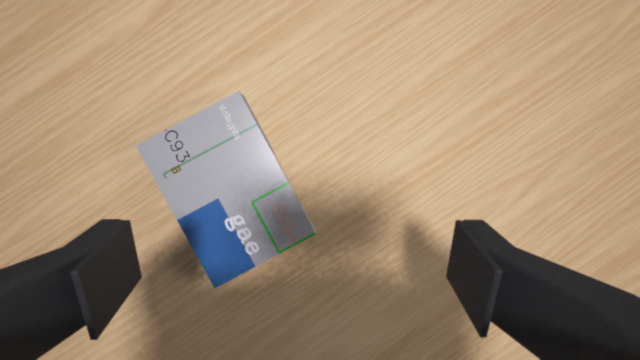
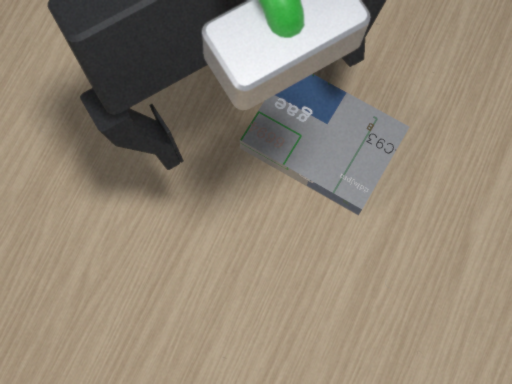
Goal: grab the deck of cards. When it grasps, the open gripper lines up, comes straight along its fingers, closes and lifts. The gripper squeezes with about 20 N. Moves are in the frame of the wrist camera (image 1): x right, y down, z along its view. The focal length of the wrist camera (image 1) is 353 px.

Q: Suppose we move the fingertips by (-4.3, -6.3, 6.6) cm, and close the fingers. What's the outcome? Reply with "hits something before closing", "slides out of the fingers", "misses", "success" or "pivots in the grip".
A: misses

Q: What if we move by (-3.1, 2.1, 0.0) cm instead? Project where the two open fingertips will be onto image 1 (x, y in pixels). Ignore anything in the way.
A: (45, 311) and (360, 309)

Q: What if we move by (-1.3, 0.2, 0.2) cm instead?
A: (101, 252) and (409, 252)

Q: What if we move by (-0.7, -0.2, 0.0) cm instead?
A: (116, 242) and (429, 242)

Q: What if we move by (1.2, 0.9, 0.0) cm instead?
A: (174, 276) and (486, 276)

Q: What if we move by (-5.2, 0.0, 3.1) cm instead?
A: (50, 234) and (300, 234)

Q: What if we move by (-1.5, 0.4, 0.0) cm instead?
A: (92, 261) and (406, 261)

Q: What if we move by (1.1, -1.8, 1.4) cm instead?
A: (184, 193) and (464, 194)

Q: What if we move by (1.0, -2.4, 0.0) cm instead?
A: (165, 177) and (478, 178)
